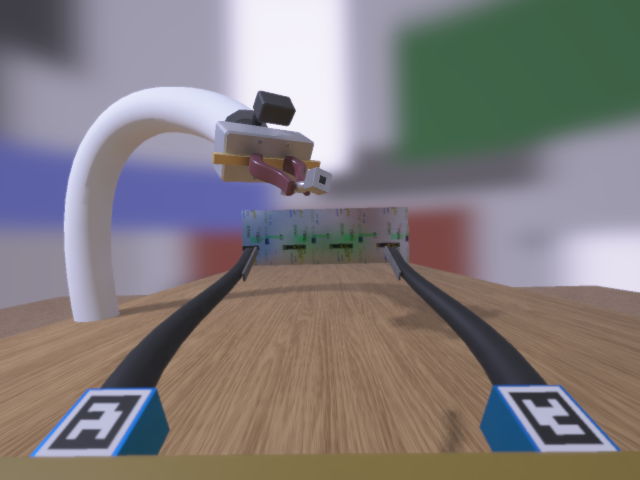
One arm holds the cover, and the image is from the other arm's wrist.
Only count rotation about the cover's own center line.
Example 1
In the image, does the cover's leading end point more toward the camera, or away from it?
toward
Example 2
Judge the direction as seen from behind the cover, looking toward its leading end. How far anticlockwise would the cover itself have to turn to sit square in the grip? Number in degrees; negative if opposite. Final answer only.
-19
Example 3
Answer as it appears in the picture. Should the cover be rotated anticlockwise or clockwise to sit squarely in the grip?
anticlockwise
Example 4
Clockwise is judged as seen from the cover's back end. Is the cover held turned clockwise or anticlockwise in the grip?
anticlockwise
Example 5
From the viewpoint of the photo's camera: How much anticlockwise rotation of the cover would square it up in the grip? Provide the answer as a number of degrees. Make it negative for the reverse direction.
19
